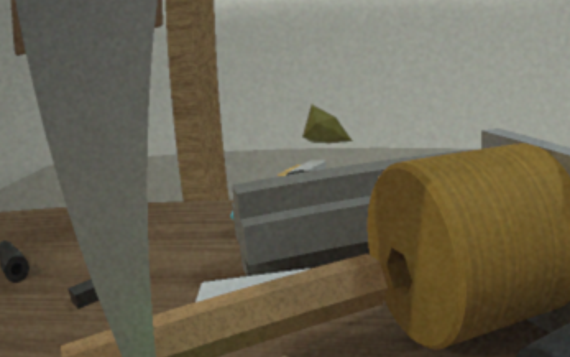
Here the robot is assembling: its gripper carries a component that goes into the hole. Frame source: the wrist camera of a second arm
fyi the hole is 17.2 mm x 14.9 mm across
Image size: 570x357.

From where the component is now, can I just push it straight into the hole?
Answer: Yes. It's lined up and straight, so guide it straight in.

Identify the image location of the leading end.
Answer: (374, 279)

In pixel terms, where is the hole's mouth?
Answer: (398, 272)

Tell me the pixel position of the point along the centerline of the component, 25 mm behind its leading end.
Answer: (303, 300)

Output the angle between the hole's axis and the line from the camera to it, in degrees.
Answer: 64

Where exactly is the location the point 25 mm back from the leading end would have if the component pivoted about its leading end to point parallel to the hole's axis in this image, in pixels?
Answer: (303, 300)

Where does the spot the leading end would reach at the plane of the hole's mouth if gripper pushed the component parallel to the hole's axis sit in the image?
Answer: (398, 272)
